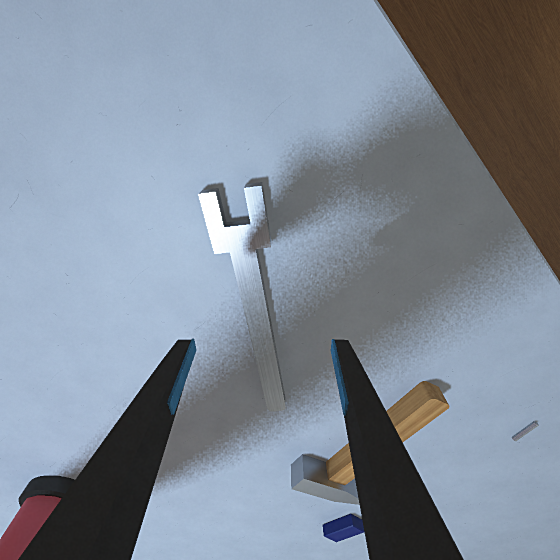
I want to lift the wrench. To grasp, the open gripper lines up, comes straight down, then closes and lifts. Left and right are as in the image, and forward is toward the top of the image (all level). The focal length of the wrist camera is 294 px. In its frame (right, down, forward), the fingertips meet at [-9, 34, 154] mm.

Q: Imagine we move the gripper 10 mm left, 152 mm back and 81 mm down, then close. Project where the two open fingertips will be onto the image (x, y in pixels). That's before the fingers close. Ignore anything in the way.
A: [227, 401] and [296, 401]

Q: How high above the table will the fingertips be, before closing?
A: 4 mm

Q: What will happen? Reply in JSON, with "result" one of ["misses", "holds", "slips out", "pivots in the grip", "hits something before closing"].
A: {"result": "pivots in the grip"}
